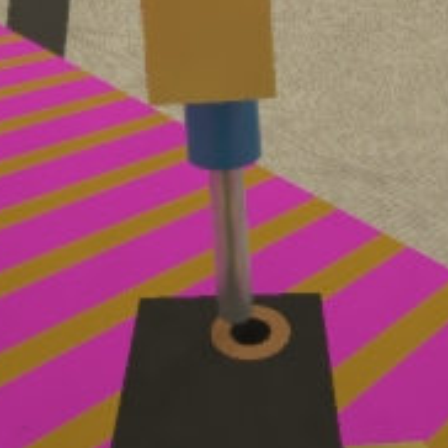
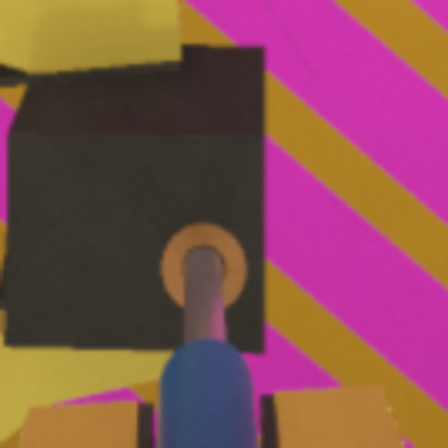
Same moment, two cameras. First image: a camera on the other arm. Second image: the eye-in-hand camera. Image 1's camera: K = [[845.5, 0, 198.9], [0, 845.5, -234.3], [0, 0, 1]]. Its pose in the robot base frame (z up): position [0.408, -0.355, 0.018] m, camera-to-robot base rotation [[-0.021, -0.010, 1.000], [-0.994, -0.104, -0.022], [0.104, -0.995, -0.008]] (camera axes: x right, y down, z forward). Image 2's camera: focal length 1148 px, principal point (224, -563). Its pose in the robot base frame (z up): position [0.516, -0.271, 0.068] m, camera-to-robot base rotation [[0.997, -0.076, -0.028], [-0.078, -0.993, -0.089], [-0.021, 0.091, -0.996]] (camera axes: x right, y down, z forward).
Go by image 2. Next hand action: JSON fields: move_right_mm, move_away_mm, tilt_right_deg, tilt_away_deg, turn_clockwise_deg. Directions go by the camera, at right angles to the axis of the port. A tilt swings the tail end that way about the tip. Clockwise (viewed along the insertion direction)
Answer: {"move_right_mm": 0.2, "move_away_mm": 1.5, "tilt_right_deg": -4, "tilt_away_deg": 1, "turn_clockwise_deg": 0}
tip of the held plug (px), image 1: (236, 317)
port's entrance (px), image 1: (250, 331)
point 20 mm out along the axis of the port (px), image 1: (238, 156)
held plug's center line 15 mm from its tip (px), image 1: (226, 181)
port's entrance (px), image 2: (203, 268)
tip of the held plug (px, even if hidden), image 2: (202, 263)
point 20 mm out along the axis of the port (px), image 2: (192, 411)
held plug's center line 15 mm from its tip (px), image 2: (205, 365)
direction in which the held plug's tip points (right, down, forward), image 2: [-0.04, 0.09, 1.00]
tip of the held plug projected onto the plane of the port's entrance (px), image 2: (203, 253)
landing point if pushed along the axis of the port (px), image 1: (237, 332)
